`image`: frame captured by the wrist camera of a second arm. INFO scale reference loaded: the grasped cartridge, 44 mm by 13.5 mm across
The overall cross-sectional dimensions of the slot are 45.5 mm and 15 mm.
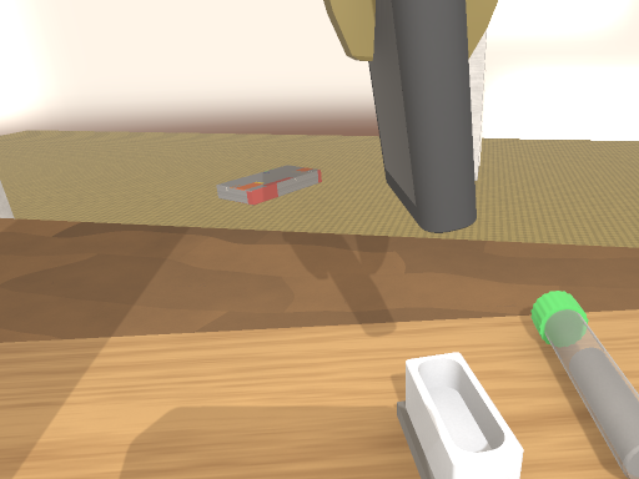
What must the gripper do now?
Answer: Tilt the grasped cartridge's back end 6.3° to the right and 6.5° further from the camera, pivoting on its leading end. Shift the grasped cartridge 10.4 mm to the right and 3.9 mm nearer to the camera. Then push it straight in.
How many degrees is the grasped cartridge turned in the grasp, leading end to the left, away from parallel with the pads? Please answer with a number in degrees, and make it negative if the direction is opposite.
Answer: -13.2
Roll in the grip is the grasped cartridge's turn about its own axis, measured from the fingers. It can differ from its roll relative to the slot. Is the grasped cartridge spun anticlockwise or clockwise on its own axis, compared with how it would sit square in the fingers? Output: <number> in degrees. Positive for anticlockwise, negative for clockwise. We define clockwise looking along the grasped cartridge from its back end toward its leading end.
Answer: -3.5
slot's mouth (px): (457, 399)
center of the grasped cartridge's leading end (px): (426, 198)
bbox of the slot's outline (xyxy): [418, 358, 504, 451]
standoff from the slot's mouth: 61.3 mm
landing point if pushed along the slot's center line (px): (423, 389)
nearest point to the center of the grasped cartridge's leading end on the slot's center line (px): (467, 203)
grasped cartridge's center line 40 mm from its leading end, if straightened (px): (429, 22)
